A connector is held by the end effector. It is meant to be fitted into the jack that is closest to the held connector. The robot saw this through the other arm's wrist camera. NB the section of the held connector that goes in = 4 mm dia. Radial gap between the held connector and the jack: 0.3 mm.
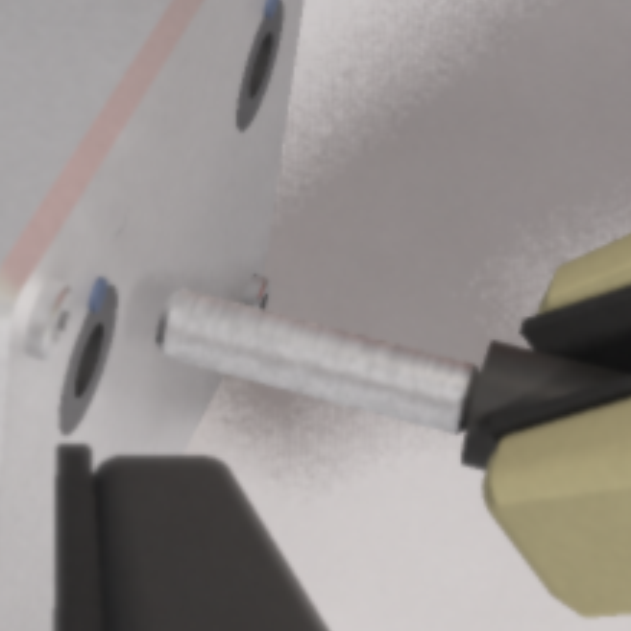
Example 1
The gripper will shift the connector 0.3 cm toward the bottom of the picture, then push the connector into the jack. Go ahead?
Not yet. Tilt the connector's tail end 3° toward the bottom of the picture, pivoting on its tip. Then make that move, and push it straight in.
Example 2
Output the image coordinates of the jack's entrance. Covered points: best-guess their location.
(88, 360)
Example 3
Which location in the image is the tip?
(163, 320)
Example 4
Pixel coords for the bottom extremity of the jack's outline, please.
(76, 398)
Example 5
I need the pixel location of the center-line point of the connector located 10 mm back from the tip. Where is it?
(335, 365)
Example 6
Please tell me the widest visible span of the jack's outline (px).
79
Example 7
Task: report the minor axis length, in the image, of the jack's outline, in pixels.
17
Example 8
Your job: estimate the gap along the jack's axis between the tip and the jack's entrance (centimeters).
0.4
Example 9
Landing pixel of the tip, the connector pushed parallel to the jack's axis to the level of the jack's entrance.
(105, 302)
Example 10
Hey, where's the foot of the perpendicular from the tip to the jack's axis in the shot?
(146, 378)
